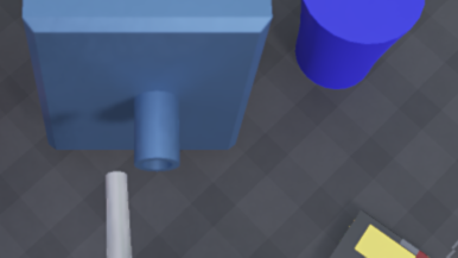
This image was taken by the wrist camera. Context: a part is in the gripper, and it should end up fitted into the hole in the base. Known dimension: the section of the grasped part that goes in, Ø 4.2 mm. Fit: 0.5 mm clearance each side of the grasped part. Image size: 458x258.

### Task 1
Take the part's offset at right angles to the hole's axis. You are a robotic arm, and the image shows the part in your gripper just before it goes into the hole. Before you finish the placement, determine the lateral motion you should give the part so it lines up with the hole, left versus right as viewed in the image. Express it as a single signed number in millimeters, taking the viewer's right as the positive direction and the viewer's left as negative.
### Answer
+6.9 mm

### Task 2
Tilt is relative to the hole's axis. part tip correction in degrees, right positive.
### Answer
2

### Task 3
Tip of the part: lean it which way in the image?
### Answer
Right

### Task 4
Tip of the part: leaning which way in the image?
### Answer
Left

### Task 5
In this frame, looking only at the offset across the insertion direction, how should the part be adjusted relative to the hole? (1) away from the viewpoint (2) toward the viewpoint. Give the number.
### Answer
1

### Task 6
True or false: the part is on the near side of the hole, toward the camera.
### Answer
True
